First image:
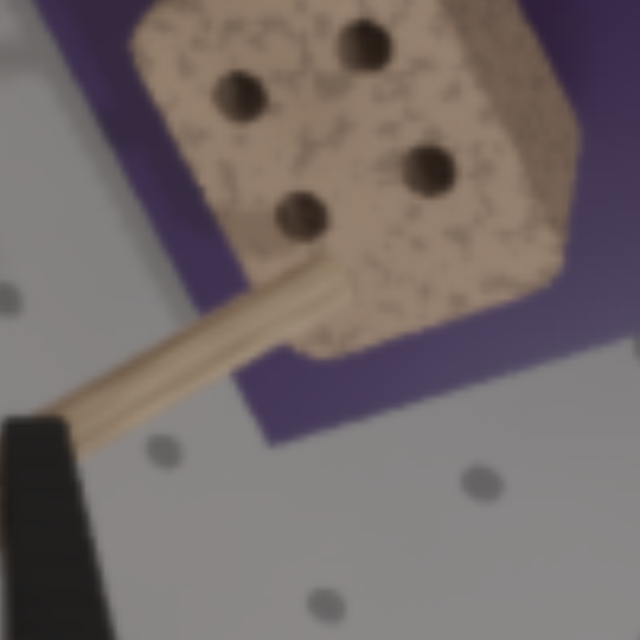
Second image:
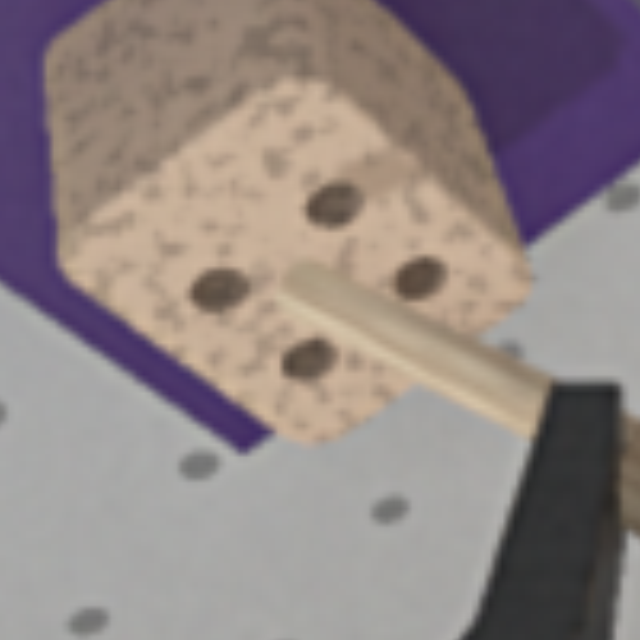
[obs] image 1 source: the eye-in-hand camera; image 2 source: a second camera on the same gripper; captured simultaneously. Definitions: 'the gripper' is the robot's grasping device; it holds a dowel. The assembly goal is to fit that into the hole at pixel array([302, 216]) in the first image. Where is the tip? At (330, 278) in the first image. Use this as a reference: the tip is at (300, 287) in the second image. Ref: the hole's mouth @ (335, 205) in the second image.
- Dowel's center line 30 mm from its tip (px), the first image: (102, 410)
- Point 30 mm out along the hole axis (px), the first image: (239, 350)
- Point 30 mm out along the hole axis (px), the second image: (390, 419)
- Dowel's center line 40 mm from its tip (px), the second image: (610, 442)
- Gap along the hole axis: 11.4 mm
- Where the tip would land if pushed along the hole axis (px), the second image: (283, 211)
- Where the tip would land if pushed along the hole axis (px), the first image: (349, 231)

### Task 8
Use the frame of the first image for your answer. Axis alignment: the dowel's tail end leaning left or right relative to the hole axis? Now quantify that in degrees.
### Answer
Left, 27 degrees

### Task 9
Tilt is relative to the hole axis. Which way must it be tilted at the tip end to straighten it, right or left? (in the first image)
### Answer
left

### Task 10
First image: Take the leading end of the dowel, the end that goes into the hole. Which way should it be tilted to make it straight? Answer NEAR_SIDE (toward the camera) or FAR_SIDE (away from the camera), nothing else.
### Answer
FAR_SIDE

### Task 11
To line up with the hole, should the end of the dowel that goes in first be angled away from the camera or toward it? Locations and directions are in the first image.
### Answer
away

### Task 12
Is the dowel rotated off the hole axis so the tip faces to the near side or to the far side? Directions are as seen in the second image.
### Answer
Far side

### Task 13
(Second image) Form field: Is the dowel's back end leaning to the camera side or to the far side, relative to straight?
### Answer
The back end leans 7° to the camera side.
